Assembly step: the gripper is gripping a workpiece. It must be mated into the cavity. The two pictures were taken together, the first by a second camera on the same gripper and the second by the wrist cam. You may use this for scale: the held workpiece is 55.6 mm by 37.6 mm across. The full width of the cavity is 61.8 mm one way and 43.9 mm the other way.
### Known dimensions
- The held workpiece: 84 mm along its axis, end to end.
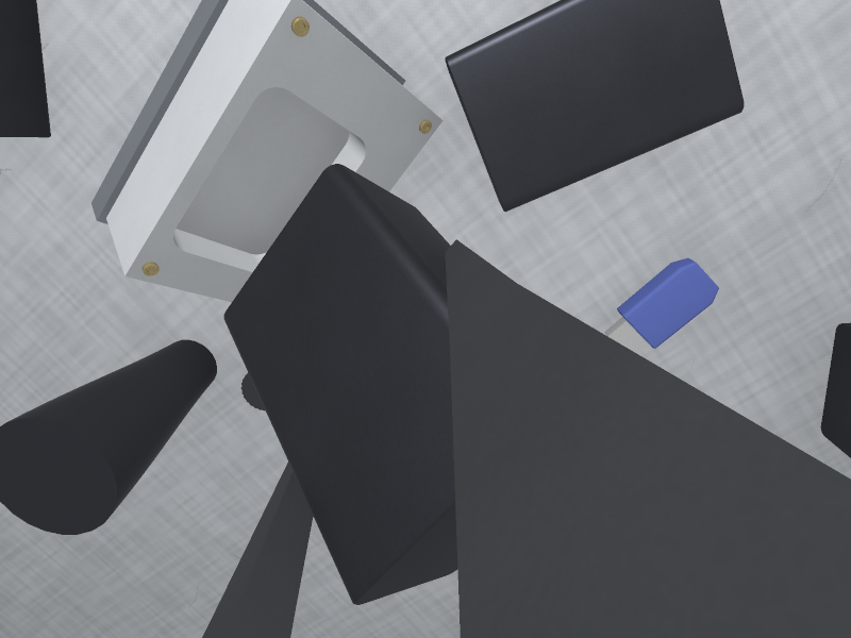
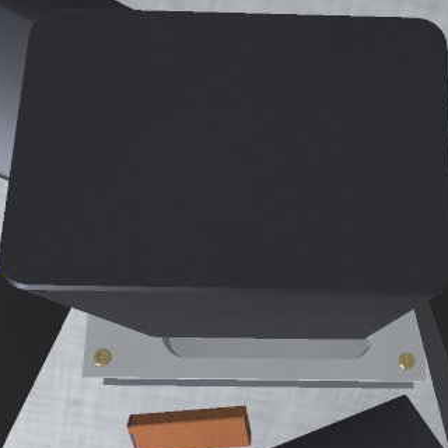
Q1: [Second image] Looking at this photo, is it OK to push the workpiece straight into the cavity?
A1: Yes. It's lined up and straight, so push it straight in.
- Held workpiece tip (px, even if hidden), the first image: [324, 263]
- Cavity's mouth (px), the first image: [274, 194]
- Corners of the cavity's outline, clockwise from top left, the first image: [268, 77], [373, 147], [277, 280], [165, 245]
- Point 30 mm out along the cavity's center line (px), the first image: [309, 247]
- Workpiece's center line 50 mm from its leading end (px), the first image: [409, 390]
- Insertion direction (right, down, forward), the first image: [-0.51, -0.66, 0.54]
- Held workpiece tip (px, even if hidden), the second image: [260, 259]
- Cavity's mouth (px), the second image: [269, 282]
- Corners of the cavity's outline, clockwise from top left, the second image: [170, 209], [371, 213], [373, 359], [159, 357]
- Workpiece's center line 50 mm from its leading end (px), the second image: [249, 208]
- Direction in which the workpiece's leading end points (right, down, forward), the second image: [-0.03, 0.28, 0.96]
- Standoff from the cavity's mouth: 39.9 mm
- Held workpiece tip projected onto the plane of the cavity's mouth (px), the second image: [265, 282]
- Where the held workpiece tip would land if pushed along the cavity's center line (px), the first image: [275, 191]
